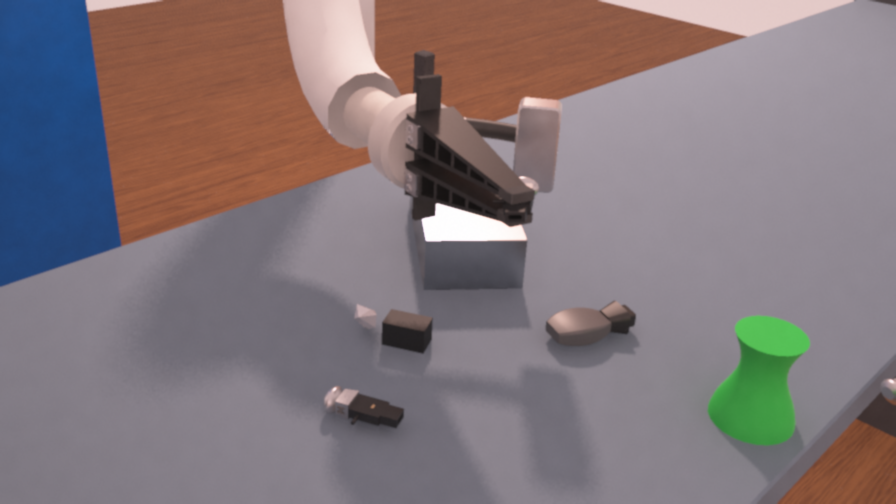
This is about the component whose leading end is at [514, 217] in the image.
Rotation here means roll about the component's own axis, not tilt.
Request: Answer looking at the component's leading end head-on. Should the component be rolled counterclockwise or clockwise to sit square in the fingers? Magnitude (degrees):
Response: clockwise, 7 deg
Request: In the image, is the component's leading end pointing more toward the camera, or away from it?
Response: toward
